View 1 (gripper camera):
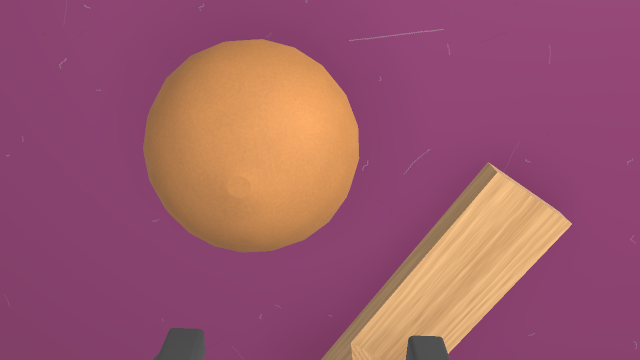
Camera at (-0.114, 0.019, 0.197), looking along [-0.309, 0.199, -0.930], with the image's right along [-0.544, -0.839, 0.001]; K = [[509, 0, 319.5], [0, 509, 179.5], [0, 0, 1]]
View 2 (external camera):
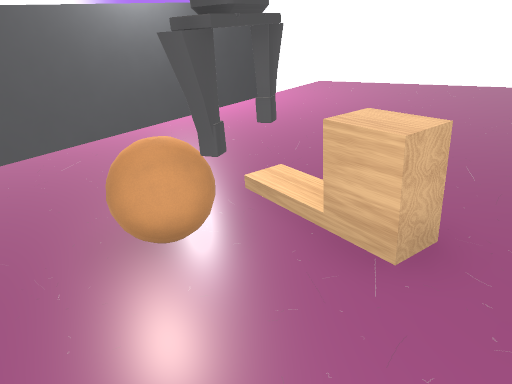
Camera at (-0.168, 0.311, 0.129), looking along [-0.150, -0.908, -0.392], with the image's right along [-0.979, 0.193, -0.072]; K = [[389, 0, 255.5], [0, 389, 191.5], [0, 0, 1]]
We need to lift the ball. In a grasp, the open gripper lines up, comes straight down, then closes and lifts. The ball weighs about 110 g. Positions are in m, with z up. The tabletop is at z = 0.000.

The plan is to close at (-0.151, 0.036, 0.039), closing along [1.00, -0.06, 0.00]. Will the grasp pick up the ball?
No.
